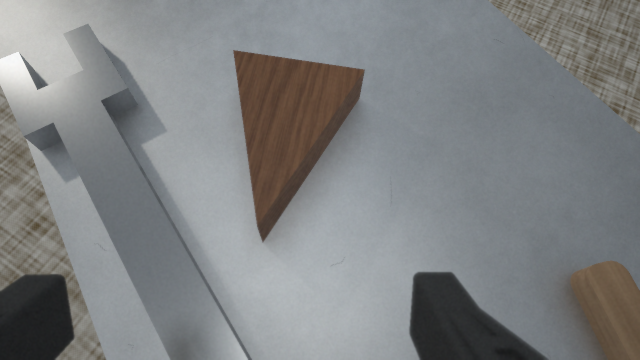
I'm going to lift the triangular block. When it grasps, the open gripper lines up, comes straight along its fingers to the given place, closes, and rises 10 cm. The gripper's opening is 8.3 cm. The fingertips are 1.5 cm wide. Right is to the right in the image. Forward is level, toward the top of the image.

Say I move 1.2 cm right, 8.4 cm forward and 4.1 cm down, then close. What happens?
It slips out as the fingers close.

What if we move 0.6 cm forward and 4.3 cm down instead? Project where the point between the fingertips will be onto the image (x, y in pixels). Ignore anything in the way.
(262, 306)

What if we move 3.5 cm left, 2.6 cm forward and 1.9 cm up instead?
(89, 177)

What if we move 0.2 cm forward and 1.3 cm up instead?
(235, 288)

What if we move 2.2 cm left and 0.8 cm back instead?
(148, 339)

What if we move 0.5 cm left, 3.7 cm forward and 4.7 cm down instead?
(256, 228)

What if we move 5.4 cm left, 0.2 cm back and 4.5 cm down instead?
(102, 331)

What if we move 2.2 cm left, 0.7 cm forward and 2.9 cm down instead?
(189, 295)
